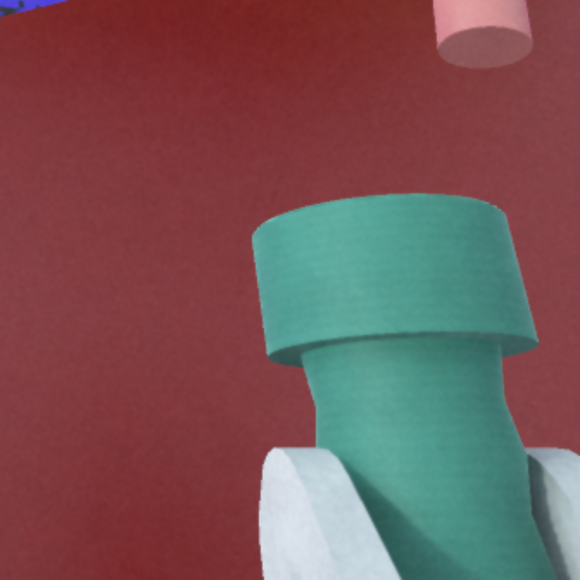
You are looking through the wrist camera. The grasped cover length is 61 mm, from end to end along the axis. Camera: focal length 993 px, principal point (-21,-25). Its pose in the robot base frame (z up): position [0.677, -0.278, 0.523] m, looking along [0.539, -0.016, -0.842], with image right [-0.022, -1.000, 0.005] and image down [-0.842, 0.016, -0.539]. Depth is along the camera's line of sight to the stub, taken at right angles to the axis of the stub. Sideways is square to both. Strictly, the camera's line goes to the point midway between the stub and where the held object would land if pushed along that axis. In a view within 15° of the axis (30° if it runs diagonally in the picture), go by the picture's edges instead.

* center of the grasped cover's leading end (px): (373,227)
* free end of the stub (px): (484,48)
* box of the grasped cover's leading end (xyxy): [251, 192, 504, 255]
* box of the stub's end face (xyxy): [438, 26, 532, 68]
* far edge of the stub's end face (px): (484,68)
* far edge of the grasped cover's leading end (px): (379,253)
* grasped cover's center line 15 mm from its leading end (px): (419,463)
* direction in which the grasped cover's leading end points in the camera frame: [0.00, -0.88, 0.48]
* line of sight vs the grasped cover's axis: 76°
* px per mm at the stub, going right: 16.6
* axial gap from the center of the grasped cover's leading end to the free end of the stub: 10 mm
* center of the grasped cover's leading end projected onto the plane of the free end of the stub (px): (366,99)
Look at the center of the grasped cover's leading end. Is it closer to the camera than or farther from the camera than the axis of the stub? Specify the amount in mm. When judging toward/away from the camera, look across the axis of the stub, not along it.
7 mm farther
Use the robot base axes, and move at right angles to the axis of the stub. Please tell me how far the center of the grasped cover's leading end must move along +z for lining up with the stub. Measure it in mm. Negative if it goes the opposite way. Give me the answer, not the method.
10
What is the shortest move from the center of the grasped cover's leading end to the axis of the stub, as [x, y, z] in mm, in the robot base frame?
[-0.8, -4.6, 9.6]
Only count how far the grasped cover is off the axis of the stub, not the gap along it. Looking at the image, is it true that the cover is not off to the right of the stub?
Yes
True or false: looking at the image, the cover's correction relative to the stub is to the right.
True
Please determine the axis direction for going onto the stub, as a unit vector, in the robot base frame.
[0.98, -0.18, 0.00]
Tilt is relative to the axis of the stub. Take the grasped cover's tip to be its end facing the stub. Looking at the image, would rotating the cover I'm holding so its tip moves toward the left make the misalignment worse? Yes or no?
Yes
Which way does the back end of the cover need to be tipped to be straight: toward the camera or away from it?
The back end needs to be tipped toward the camera.
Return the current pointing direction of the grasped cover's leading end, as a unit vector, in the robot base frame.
[1.00, -0.02, 0.06]
